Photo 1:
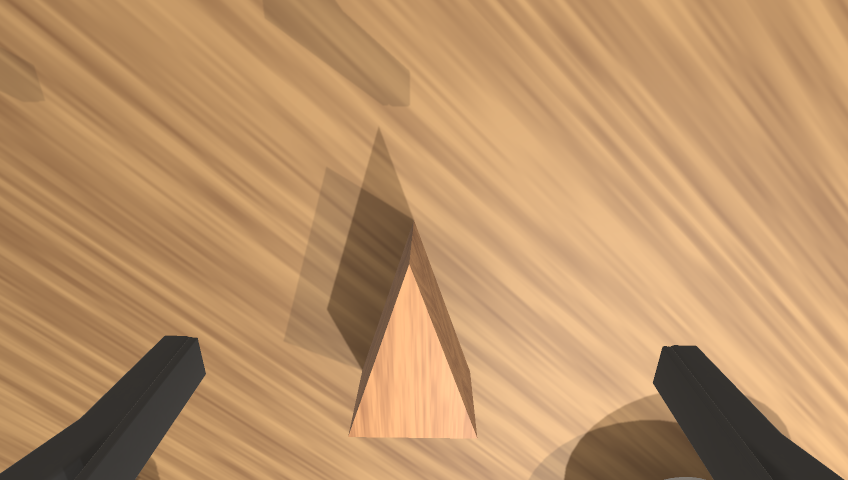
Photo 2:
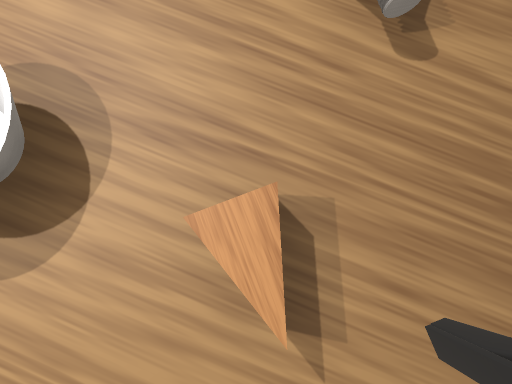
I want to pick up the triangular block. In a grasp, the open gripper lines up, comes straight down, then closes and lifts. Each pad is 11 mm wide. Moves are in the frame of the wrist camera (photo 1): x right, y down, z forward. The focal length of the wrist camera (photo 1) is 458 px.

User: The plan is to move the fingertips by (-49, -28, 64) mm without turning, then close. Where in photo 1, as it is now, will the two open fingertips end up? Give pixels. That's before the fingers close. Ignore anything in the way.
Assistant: (153, 237) and (435, 242)

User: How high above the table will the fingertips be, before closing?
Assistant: 17 mm

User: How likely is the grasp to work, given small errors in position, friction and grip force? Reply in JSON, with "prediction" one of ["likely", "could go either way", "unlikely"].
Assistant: {"prediction": "could go either way"}
